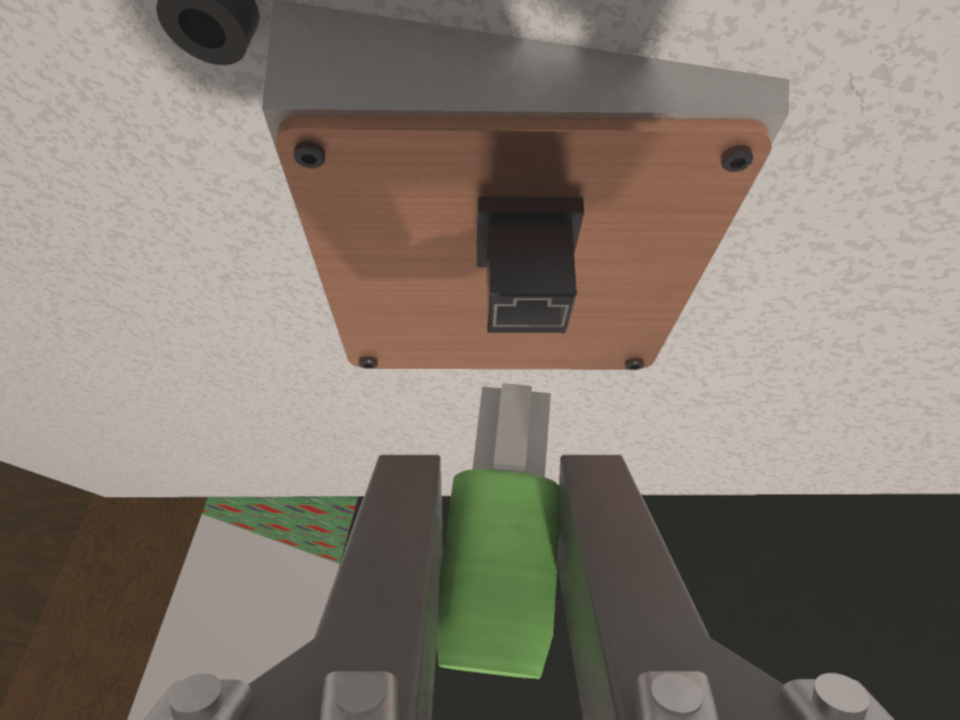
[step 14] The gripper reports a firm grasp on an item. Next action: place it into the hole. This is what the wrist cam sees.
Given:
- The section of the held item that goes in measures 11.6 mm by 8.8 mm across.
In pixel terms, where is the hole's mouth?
(529, 315)
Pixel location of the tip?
(515, 396)
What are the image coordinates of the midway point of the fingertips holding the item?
(499, 507)
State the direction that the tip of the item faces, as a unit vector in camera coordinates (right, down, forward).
[0.11, -0.90, 0.43]
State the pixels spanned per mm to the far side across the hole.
2.6
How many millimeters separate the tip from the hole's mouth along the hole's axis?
15.8 mm
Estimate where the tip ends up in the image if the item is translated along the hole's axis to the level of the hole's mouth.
(513, 315)
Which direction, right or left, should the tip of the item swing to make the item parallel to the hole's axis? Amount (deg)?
6.4° left
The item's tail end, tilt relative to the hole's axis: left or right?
Left
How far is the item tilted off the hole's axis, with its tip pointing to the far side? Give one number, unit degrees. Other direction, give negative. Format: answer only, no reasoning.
0.8
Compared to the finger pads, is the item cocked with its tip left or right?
Right
